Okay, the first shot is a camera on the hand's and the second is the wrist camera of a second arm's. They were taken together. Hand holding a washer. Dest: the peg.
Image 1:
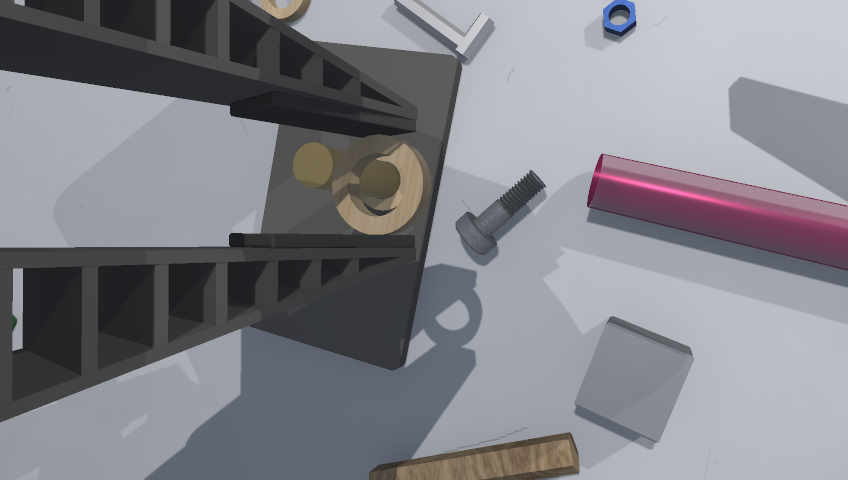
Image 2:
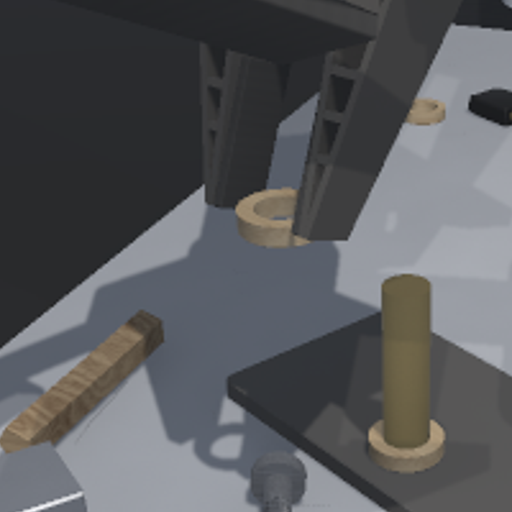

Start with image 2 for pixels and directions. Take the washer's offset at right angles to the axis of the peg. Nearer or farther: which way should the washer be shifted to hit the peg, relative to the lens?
Farther
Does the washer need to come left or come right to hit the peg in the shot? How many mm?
Right, 29.6 mm
